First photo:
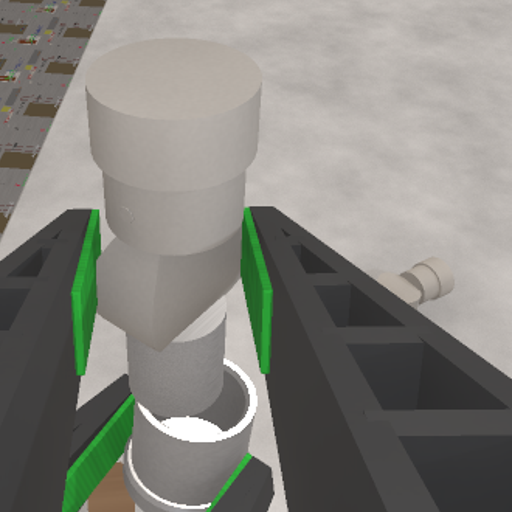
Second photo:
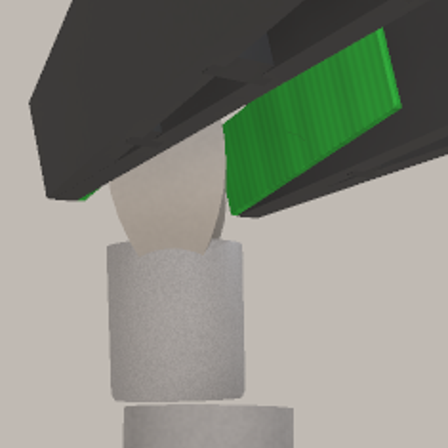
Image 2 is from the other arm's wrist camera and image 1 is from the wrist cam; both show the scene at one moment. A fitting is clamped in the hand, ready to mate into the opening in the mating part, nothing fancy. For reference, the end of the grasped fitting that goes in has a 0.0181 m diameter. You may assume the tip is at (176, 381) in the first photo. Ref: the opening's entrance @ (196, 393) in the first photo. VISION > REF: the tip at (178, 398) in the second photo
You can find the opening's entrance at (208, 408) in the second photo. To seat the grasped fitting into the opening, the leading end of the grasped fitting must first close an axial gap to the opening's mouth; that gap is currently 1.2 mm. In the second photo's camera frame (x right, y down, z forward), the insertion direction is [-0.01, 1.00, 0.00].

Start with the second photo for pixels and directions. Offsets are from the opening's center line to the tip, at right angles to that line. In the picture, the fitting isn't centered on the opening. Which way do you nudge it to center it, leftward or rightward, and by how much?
Rightward, 4.1 mm
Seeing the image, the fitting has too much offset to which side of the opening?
The left
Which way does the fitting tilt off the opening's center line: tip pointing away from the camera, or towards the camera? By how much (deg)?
6 deg away
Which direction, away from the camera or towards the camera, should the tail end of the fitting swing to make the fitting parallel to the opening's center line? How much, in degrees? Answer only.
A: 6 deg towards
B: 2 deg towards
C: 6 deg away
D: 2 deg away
C
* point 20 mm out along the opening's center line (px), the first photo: (206, 314)
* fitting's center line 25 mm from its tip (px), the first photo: (175, 284)
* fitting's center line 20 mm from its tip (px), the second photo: (174, 248)
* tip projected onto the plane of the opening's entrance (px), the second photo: (178, 407)
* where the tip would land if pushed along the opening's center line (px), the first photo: (175, 386)
